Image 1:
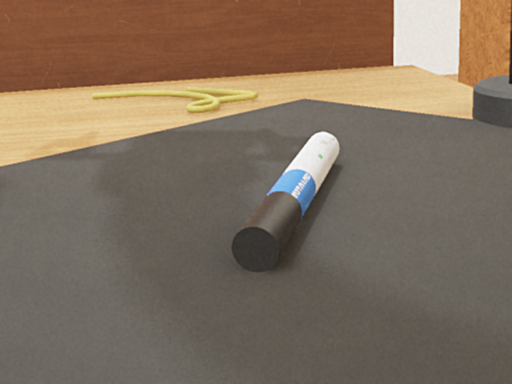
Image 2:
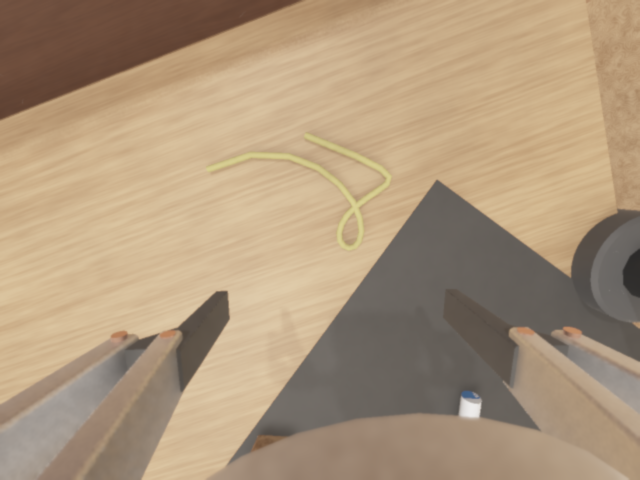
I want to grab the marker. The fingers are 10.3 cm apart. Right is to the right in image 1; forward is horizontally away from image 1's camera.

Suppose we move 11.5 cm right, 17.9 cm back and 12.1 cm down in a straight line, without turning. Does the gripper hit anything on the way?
Yes
